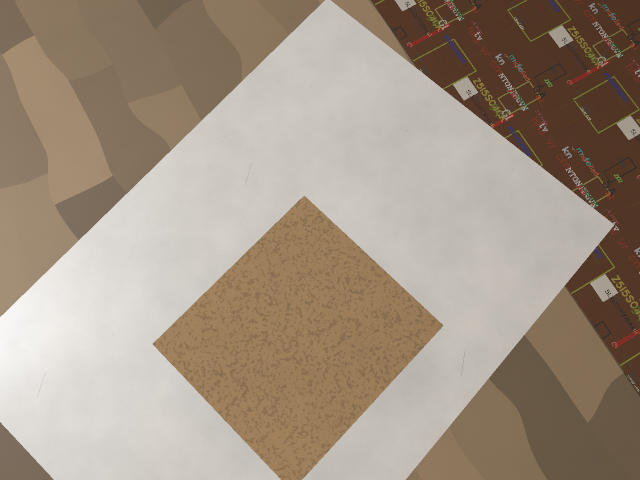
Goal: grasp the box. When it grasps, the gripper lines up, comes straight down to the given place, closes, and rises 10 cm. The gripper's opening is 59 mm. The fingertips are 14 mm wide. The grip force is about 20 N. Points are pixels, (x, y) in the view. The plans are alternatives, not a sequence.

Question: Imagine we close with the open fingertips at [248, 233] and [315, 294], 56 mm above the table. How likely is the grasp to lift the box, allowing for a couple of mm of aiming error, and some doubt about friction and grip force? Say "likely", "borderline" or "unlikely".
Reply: unlikely

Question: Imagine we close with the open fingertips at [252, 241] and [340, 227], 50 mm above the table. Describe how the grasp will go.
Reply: It slips out as the fingers close.
